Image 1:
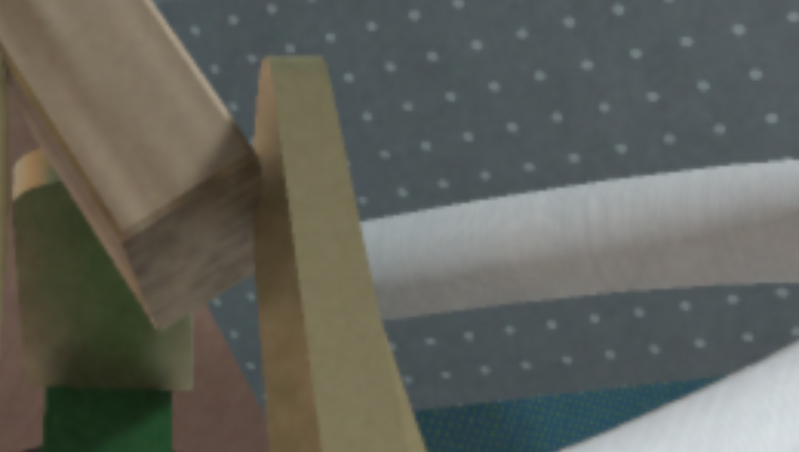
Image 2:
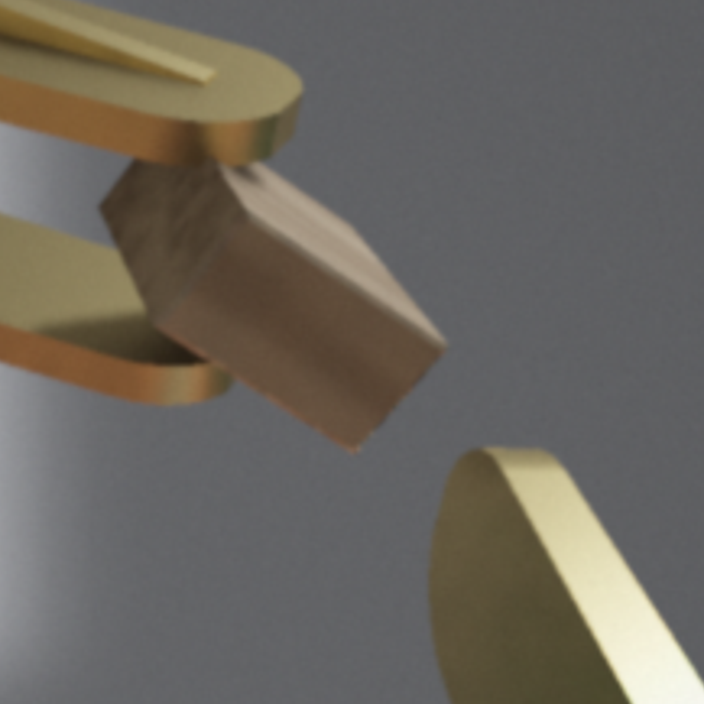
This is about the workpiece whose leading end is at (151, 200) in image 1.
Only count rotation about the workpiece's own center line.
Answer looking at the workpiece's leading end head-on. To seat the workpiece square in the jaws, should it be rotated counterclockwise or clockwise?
counterclockwise
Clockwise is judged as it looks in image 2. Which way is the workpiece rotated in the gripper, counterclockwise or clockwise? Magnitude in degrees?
32° clockwise
